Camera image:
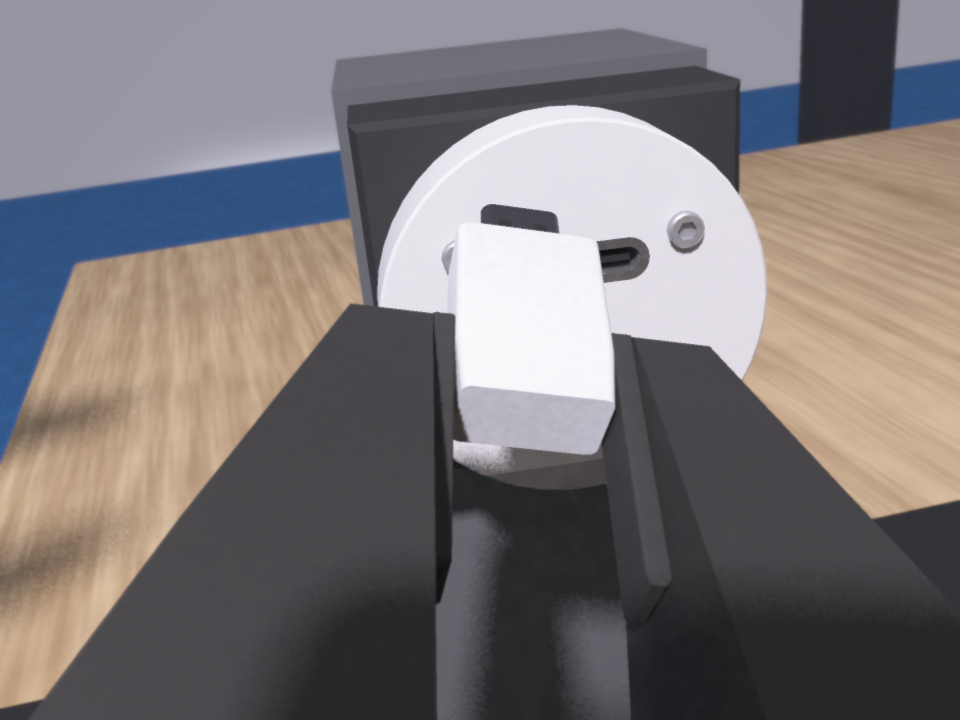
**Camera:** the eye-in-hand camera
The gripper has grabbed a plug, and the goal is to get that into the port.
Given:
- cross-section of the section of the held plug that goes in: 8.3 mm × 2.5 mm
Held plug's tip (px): [519, 215]

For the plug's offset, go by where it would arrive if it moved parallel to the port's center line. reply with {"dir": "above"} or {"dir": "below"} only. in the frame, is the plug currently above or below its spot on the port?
{"dir": "above"}
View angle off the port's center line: 22 degrees

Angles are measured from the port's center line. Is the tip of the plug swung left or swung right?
It's swung right.

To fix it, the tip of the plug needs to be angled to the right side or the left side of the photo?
It needs to be angled to the left side.

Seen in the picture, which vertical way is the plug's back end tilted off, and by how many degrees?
Down, 23°

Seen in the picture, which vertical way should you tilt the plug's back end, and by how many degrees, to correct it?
Up, 23°
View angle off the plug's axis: 37 degrees
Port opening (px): [605, 261]
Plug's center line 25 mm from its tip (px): [529, 390]

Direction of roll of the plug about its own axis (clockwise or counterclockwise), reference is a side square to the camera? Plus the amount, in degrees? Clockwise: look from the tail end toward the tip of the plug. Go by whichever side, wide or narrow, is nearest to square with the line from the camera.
Clockwise, 14 degrees
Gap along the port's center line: 13.6 mm
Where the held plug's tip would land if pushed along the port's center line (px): [500, 187]

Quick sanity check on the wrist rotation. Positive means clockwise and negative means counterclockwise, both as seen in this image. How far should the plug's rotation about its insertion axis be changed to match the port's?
-14°
